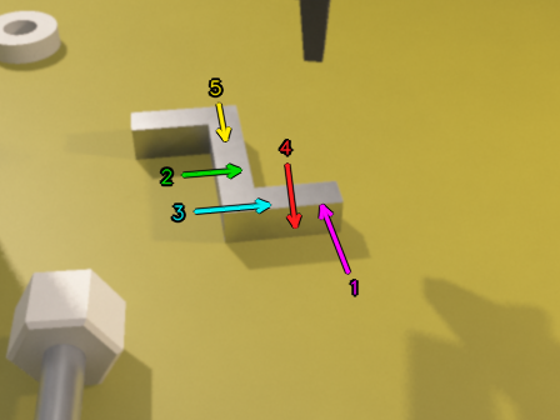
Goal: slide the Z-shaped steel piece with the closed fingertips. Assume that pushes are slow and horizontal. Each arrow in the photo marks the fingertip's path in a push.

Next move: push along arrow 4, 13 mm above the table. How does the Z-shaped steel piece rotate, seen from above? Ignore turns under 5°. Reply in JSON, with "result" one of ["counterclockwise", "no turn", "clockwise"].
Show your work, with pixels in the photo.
The push goes from [287, 165] to [295, 226].
In the photo, it goes mostly down.
The center of mass is at [230, 169].
The push's line passes right of the center of mass.
Pushing down, right of the center of mass, turns it clockwise.
Answer: {"result": "clockwise"}
